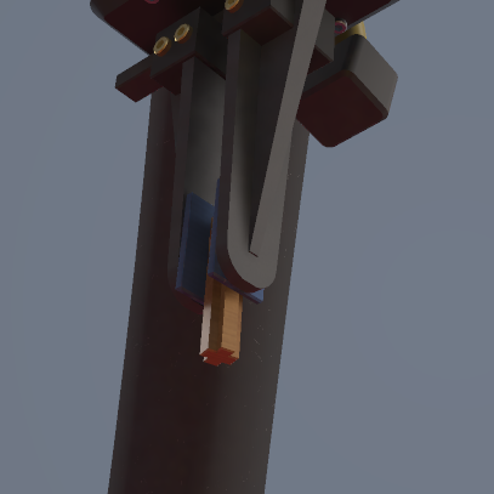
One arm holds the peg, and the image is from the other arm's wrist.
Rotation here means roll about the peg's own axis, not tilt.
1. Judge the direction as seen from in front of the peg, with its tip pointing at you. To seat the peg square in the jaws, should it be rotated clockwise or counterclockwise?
clockwise
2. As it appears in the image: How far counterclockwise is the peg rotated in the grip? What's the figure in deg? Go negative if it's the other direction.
14.9
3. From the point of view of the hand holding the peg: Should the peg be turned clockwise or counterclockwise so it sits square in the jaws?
counterclockwise
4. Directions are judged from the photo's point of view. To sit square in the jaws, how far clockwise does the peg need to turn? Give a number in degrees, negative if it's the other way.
14.9
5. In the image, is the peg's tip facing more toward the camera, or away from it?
toward
